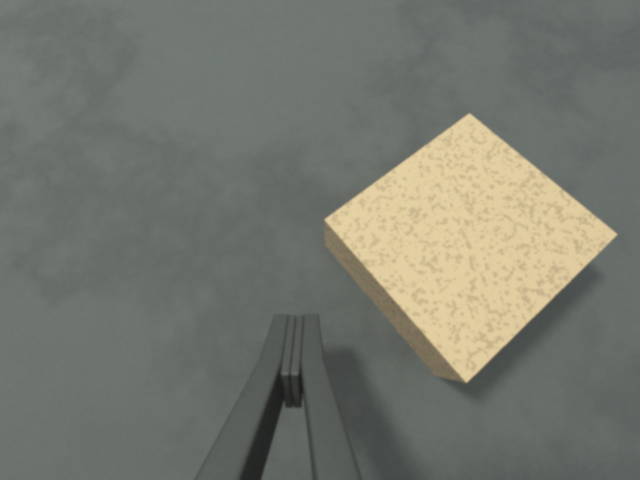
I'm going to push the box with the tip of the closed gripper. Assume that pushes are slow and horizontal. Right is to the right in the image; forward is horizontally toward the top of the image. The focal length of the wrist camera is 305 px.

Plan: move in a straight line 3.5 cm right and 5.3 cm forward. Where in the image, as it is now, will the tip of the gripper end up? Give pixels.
(387, 196)

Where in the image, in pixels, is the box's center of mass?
(453, 240)

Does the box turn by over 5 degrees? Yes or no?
Yes
